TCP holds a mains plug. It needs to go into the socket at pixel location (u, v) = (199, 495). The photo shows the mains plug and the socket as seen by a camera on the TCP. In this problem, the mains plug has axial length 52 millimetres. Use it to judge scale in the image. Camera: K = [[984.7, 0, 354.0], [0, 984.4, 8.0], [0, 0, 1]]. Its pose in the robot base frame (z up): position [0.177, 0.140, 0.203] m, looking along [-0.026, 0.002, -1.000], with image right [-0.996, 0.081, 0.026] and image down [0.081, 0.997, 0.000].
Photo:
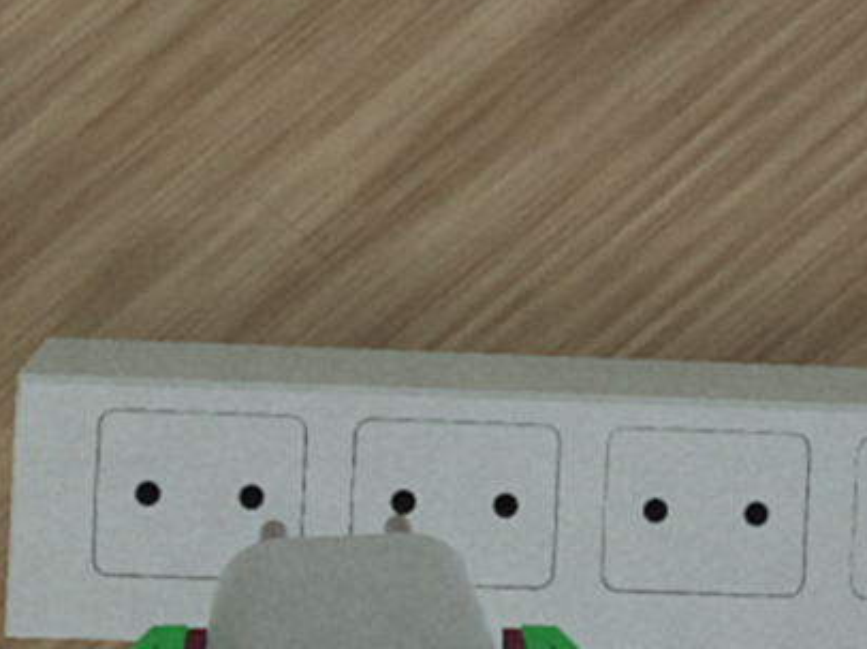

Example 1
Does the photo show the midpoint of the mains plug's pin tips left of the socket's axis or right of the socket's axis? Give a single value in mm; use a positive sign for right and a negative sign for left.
23.3
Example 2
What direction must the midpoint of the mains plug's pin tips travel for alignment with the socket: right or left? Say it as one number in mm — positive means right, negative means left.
-23.3
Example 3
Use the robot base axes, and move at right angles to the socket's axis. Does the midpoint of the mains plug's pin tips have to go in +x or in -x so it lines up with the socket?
+x
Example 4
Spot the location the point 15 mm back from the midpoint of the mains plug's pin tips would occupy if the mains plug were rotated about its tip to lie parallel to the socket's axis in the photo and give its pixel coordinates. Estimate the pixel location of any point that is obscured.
[336, 587]
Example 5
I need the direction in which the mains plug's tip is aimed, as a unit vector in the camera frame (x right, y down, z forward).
[-0.08, 0.00, 1.00]
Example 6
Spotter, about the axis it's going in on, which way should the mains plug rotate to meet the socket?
Clockwise
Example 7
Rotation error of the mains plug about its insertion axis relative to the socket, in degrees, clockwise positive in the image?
-3
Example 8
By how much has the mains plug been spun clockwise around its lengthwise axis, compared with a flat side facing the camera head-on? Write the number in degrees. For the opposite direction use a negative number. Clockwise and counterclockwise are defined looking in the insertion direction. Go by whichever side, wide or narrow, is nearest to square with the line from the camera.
6
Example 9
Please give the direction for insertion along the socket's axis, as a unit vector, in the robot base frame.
[0.00, 0.00, -1.00]
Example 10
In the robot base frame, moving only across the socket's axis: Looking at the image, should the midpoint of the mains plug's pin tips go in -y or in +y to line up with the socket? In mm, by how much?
7.2 mm +y
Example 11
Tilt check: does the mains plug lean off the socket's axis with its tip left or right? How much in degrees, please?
3 degrees left
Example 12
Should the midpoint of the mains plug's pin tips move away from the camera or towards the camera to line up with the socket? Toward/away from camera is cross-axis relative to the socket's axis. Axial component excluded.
away
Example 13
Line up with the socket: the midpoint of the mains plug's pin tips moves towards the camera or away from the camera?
away
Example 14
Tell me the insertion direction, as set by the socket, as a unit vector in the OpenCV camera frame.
[-0.03, 0.00, 1.00]
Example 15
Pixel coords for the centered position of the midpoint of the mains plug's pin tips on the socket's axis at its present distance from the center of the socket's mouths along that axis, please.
[174, 592]
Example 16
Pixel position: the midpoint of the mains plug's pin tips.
[335, 529]
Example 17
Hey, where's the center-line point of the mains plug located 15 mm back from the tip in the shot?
[341, 586]
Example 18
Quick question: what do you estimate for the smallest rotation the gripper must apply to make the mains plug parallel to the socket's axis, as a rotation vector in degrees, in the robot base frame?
[0, 3, 0]
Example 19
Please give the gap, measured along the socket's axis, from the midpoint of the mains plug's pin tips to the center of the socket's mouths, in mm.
30.1
